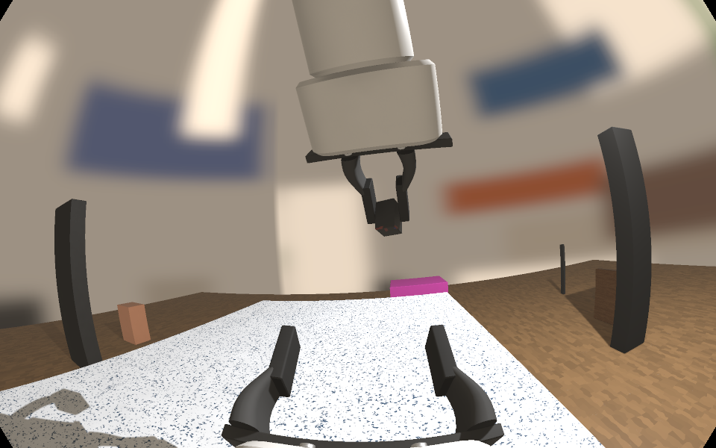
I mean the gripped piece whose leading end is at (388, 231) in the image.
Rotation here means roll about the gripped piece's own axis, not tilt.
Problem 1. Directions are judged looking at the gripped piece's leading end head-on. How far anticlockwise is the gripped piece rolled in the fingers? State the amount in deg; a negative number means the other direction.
15

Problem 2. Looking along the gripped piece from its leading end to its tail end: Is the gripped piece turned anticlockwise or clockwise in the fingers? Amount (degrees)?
Anticlockwise, 15°
